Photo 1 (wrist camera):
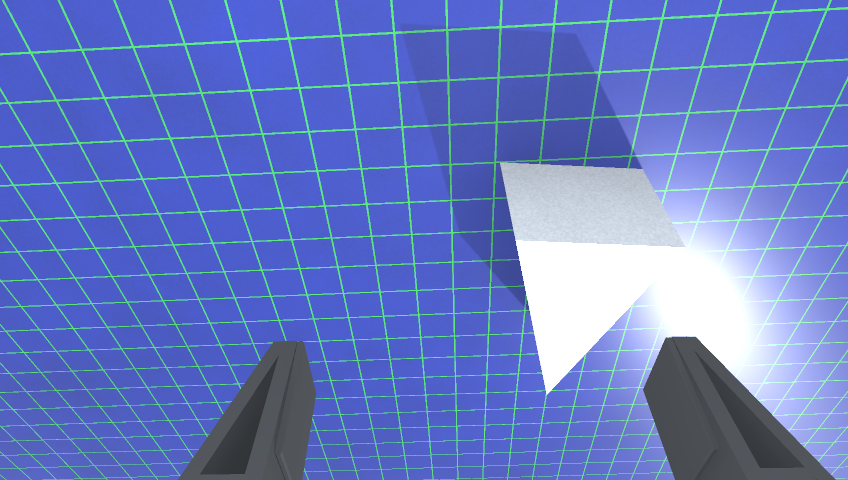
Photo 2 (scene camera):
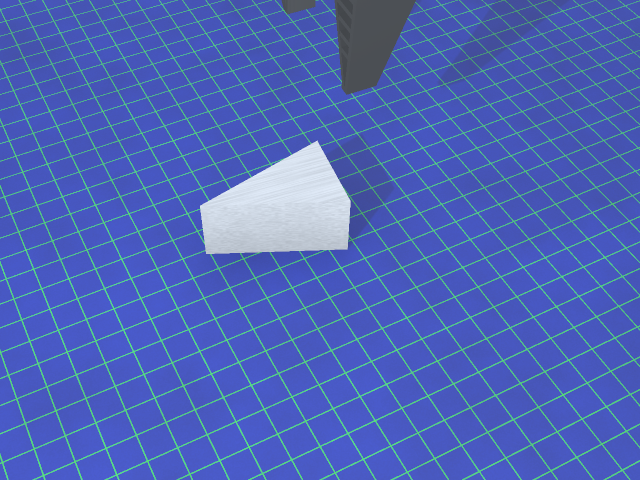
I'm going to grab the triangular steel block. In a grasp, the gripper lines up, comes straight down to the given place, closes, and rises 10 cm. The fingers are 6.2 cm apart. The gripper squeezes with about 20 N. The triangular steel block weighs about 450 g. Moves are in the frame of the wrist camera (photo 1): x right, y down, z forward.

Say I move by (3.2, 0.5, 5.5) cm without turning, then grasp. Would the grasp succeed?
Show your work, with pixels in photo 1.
Open fingertips: (463, 338) and (683, 336)
Their height above the table: 4.6 cm
Way in: clear.
Between the pads: nothing. They close 0.9 cm short of it.
Answer: No

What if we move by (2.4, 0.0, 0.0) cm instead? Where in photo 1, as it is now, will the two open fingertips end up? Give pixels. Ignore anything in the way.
(444, 368) and (786, 364)

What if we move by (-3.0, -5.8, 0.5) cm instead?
(159, 59) and (483, 55)

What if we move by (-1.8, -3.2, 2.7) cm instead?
(255, 200) and (525, 197)

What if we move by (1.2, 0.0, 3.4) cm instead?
(388, 335) and (644, 332)

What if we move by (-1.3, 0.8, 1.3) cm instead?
(259, 391) and (563, 388)

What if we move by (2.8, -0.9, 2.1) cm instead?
(456, 303) and (739, 299)

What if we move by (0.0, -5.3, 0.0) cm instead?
(310, 73) and (653, 68)

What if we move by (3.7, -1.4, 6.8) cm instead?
(479, 271) and (682, 269)
